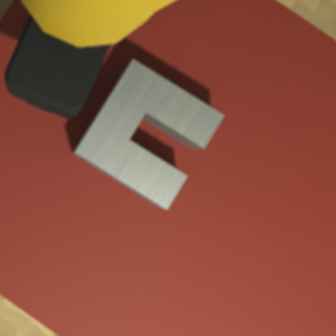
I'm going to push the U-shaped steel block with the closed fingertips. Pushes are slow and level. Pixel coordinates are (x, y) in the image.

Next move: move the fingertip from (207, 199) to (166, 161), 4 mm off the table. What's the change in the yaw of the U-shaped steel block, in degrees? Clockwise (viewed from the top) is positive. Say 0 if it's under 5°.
0
